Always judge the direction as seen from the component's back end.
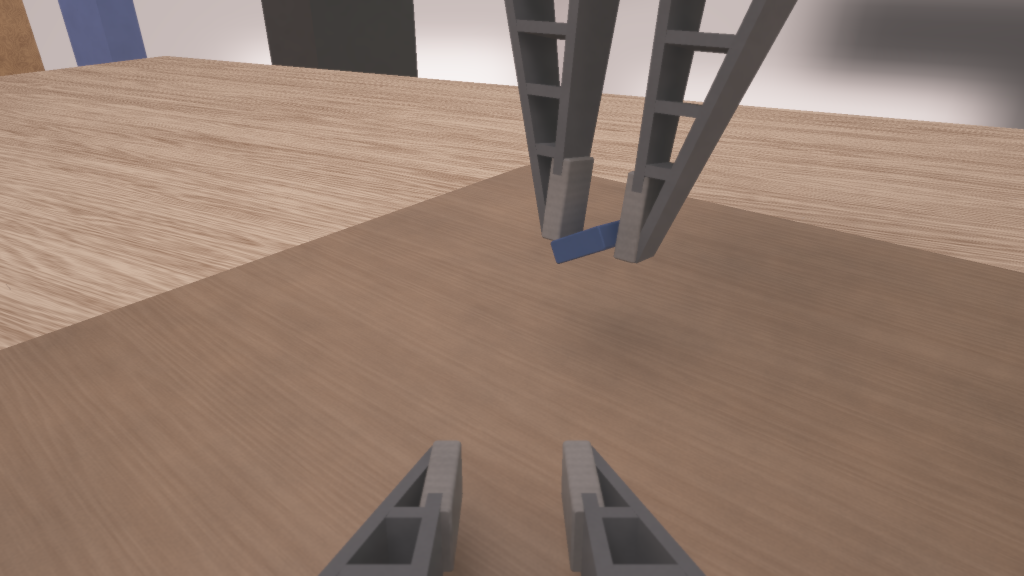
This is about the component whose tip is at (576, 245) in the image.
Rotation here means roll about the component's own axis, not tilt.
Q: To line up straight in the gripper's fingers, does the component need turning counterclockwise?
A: Yes
